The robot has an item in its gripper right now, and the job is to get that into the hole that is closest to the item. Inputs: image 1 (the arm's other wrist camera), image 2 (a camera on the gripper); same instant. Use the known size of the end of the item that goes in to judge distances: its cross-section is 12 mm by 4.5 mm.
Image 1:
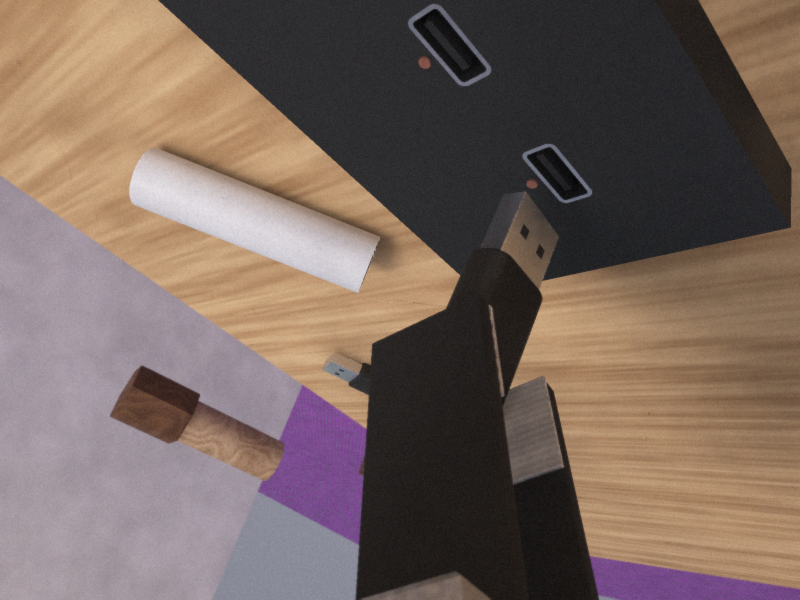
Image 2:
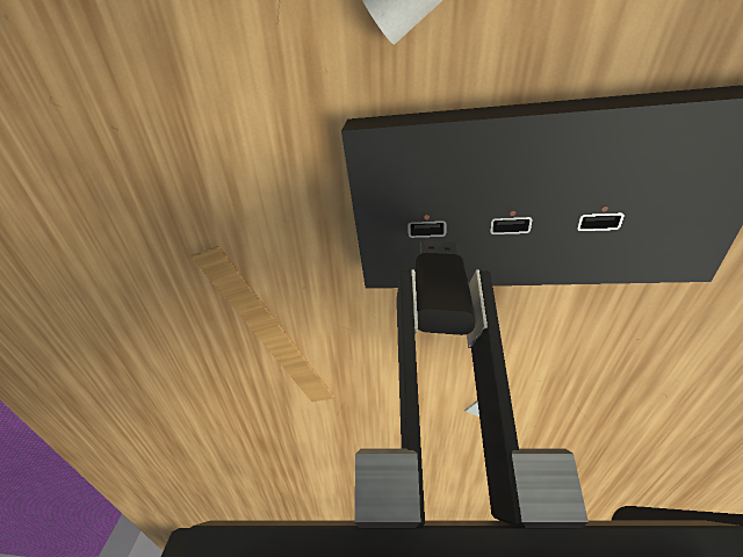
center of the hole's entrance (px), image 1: (557,174)
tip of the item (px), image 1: (532,215)
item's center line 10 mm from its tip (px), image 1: (512,264)
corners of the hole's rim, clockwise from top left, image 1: (525,155), (550,145), (589,192), (564,200)
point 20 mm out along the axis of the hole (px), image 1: (534,264)
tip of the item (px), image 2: (437,246)
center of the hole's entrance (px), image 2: (427,229)
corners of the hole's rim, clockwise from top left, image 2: (409,224), (444,222), (444,234), (410,235)
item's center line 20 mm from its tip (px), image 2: (440,275)
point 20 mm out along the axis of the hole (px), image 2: (427,260)
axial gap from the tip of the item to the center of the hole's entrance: 12.3 mm
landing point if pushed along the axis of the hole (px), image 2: (436,229)
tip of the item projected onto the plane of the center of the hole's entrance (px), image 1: (546,161)
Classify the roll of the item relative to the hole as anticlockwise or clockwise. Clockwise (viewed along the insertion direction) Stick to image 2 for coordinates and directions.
clockwise
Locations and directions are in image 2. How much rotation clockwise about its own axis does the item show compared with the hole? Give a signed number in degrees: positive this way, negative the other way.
+6
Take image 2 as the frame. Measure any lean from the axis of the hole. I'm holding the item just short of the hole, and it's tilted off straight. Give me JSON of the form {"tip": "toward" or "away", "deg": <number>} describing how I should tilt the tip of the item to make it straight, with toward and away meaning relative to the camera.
{"tip": "toward", "deg": 8}
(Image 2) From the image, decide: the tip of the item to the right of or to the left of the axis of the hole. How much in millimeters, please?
3.6 mm right
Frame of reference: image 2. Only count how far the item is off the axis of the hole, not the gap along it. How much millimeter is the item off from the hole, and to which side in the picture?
3.6 mm to the right
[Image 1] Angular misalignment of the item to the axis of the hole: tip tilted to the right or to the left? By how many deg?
6 degrees right
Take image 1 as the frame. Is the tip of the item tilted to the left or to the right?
The tip is tilted to the right.
